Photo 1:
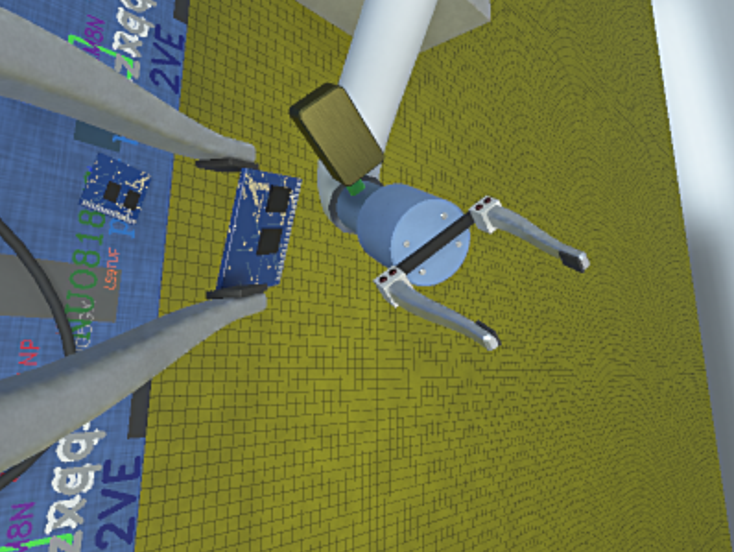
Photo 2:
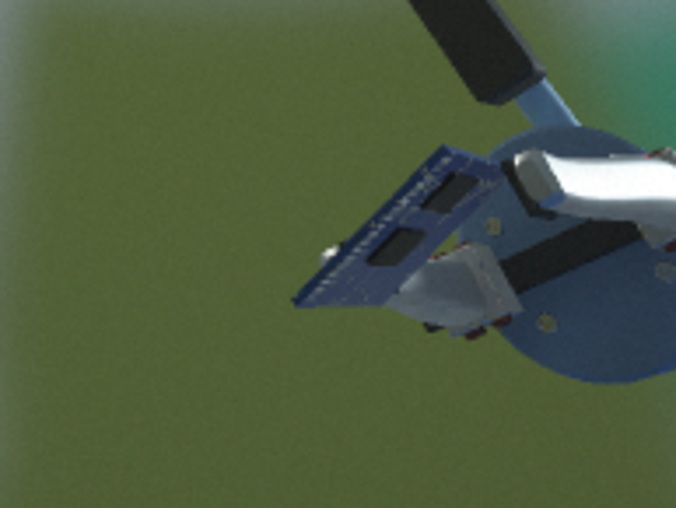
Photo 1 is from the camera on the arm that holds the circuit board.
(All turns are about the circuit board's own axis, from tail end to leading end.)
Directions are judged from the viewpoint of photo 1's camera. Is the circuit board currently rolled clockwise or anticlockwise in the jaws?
clockwise
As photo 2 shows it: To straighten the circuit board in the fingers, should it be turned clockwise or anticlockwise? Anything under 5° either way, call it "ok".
clockwise
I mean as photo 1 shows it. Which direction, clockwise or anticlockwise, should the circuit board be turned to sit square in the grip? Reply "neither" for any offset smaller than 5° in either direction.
anticlockwise
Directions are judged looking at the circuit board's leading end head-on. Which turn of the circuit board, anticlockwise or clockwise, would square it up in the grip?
clockwise
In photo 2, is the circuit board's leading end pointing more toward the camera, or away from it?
toward
